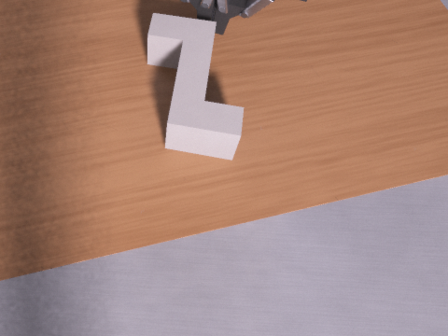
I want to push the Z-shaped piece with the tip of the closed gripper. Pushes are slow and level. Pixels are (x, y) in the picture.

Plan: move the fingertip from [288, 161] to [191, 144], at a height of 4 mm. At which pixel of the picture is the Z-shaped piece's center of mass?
[191, 83]

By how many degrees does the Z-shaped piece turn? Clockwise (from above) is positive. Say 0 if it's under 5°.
43
